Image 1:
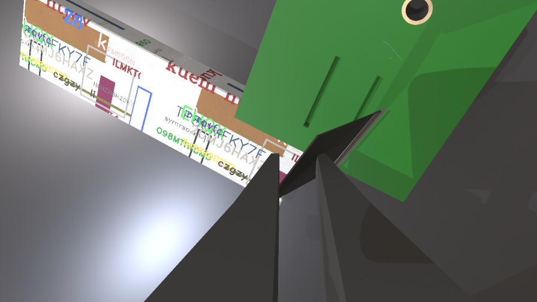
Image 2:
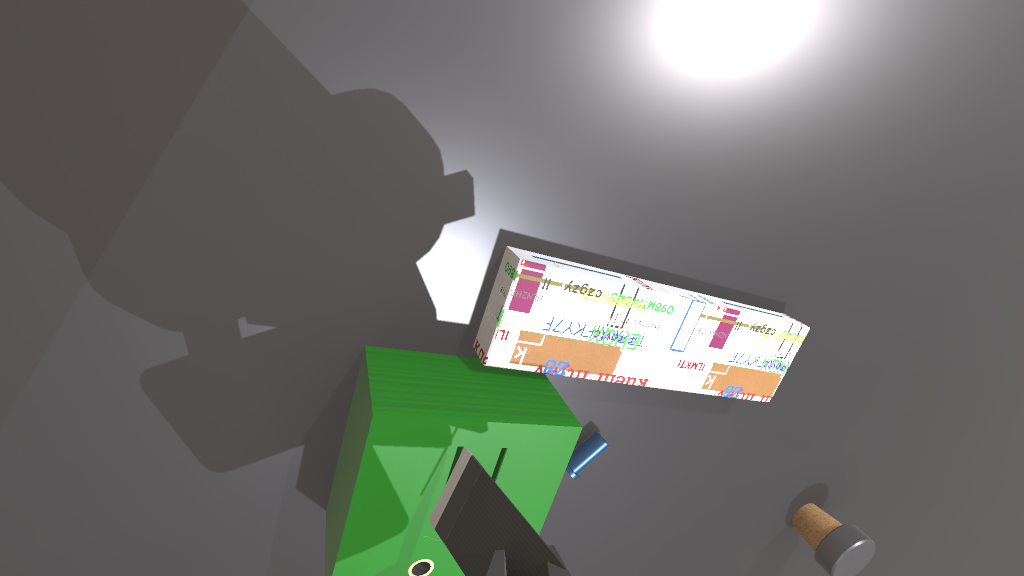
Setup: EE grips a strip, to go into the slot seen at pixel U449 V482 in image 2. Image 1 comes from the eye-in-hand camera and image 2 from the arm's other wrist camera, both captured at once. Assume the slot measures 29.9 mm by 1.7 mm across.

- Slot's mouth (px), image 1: (360, 112)
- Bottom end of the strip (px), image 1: (360, 138)
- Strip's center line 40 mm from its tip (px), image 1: (302, 166)
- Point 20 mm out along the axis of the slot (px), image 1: (353, 133)
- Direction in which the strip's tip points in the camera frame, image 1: [0.59, -0.22, 0.78]
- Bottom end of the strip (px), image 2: (447, 483)
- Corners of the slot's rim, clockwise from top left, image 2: (458, 447), (462, 447), (440, 516), (435, 516)
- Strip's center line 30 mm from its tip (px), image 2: (501, 558)
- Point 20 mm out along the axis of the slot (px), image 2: (462, 530)
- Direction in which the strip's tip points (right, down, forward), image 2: [-0.60, -0.43, 0.67]
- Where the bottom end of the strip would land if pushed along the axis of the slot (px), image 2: (442, 468)
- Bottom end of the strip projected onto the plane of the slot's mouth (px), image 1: (362, 131)
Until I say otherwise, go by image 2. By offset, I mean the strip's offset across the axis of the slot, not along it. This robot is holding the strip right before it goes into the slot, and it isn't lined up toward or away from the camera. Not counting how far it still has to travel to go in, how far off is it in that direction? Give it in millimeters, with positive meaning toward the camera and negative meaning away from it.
+7.2 mm
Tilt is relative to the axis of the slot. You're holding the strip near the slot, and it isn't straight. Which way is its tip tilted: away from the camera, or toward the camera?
toward
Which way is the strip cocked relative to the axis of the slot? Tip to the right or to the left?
Left
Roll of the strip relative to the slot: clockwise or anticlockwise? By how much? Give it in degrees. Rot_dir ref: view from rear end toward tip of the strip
Clockwise, 10°
